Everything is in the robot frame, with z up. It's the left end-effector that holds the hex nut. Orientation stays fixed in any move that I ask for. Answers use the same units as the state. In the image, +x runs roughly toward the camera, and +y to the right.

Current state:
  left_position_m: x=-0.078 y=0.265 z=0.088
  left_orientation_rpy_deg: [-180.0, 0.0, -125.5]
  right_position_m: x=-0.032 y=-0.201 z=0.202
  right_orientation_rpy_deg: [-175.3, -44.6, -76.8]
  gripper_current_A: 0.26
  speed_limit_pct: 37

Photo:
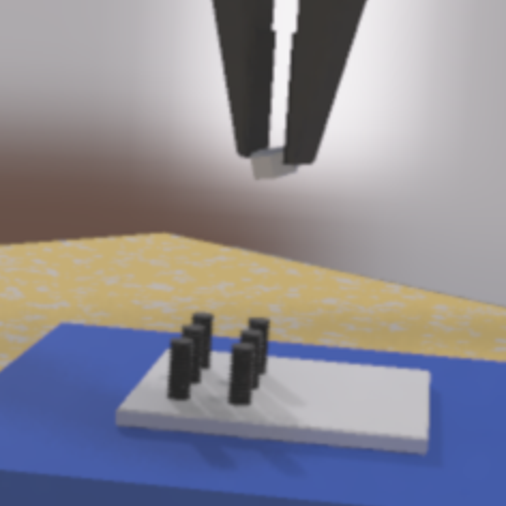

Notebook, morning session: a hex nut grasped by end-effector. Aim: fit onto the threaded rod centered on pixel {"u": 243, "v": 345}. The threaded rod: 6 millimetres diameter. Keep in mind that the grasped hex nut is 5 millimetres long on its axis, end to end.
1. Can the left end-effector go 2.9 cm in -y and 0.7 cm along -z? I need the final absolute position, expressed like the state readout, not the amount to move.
x=-0.078 y=0.236 z=0.081
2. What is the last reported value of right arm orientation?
[-175.3, -44.6, -76.8]
